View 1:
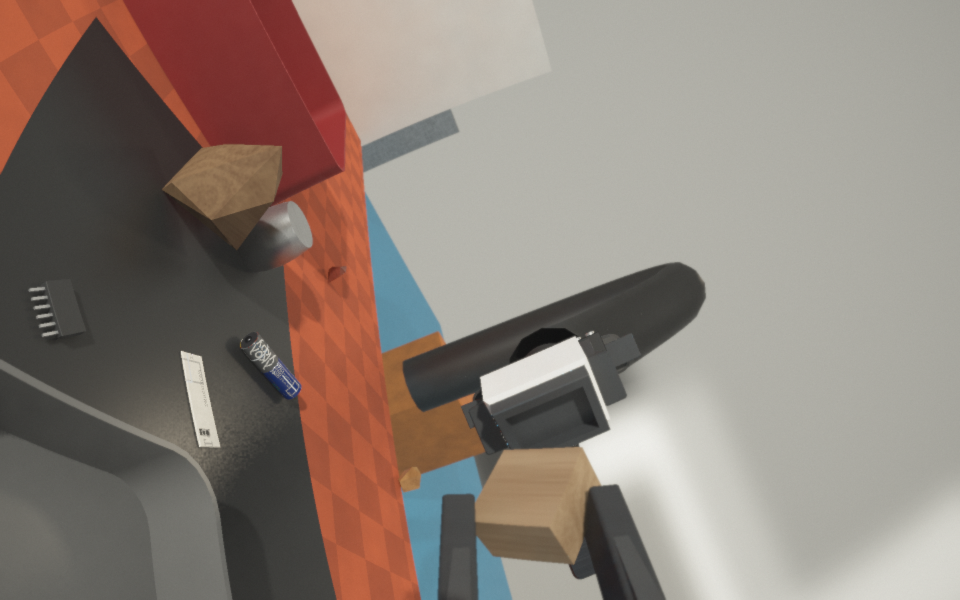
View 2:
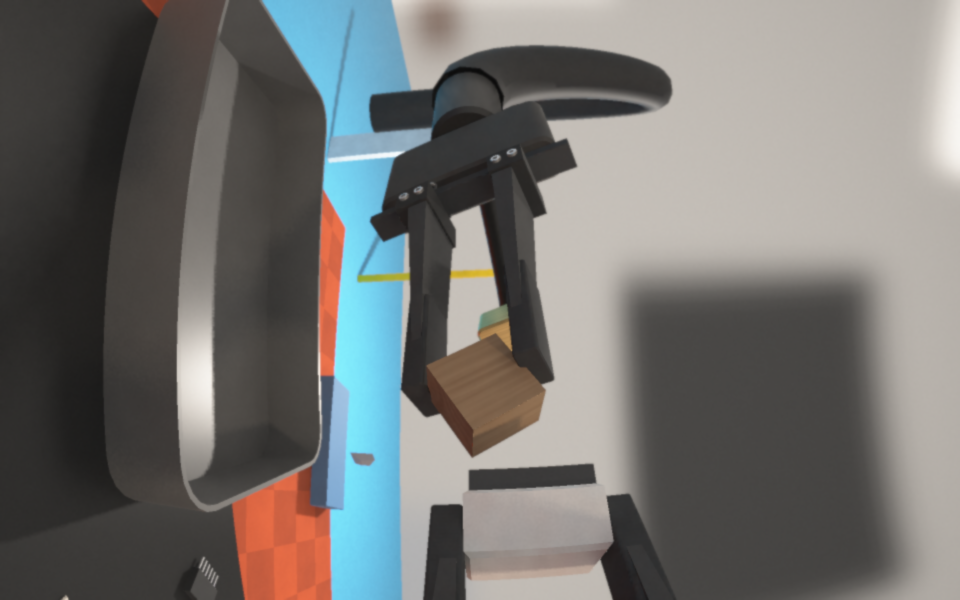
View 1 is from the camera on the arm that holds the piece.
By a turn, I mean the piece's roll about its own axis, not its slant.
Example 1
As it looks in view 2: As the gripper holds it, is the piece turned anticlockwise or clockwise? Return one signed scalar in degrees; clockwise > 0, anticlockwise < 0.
28.7
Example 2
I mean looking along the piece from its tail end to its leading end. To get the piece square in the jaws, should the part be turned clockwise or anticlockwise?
clockwise
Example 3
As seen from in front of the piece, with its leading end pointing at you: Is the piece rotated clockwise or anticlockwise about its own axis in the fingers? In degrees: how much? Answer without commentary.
clockwise, 28.7 degrees
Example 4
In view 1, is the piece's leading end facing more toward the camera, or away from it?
away
